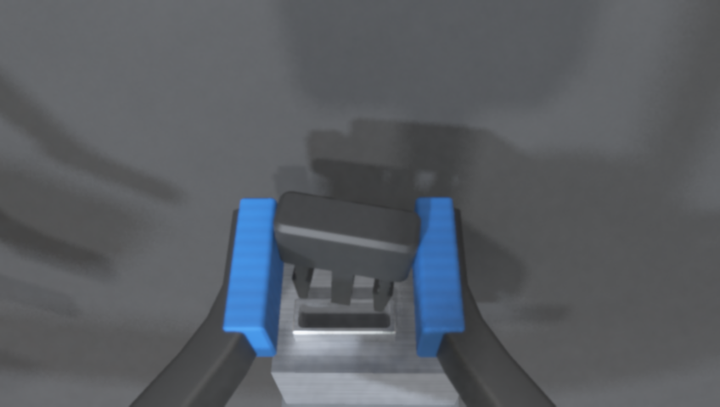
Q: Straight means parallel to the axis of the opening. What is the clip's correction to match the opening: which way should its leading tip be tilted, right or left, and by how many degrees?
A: Right, 4 degrees

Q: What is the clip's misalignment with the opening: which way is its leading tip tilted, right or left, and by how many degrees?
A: Left, 4 degrees

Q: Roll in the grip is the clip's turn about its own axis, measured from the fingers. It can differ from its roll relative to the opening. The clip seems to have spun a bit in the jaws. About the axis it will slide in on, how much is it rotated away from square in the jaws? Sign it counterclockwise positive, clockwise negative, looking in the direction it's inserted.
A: -9°

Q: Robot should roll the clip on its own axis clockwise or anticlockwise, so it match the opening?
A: anticlockwise

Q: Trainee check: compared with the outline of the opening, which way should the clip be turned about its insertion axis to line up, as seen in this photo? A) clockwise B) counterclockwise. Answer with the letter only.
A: B

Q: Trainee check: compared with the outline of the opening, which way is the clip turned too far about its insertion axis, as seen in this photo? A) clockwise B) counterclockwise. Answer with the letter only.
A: A

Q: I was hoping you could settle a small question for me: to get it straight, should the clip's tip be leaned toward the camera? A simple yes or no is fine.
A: Yes

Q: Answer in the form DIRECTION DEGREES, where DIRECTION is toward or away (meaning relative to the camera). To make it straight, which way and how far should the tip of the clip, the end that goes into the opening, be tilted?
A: toward 4

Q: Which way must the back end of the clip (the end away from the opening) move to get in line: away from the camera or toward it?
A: Away from the camera
